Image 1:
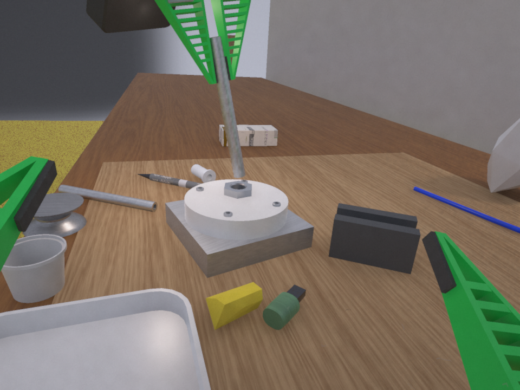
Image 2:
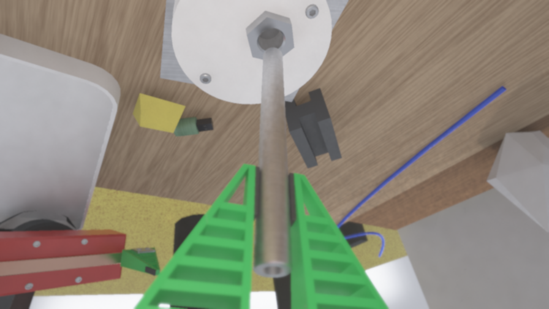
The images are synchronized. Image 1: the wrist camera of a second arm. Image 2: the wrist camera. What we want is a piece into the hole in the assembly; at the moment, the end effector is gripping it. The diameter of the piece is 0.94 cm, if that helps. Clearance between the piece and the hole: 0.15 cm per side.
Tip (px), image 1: x=239, y=175
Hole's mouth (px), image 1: x=238, y=186
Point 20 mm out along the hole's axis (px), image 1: x=239, y=162
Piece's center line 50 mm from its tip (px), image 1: x=228, y=113
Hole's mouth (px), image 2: x=271, y=41
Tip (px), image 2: x=272, y=56
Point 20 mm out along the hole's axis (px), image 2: x=277, y=67
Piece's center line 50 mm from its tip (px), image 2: x=272, y=125
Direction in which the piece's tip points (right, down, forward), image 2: [0.00, -0.74, 0.68]
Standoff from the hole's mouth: 10 mm
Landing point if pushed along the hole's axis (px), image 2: x=270, y=44
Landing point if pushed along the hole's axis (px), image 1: x=239, y=186
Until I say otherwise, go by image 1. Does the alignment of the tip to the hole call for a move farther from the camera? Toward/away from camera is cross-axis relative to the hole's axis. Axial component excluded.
Yes
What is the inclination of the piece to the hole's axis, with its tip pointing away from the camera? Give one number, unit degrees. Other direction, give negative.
+1
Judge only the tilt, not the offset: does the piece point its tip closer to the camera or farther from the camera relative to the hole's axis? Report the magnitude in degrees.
Farther, 1°
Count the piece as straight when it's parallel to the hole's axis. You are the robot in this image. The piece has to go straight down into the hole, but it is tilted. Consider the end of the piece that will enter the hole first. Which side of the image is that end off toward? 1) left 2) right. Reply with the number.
2
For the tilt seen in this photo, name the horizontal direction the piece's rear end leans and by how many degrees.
Left, 12°
